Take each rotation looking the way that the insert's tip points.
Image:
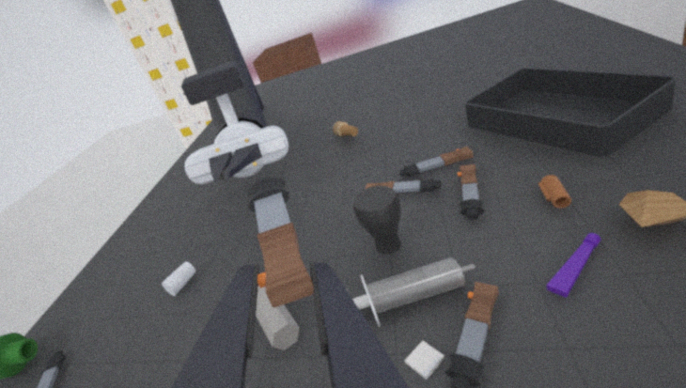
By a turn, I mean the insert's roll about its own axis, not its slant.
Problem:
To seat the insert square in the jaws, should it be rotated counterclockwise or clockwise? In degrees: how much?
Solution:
clockwise, 16 degrees
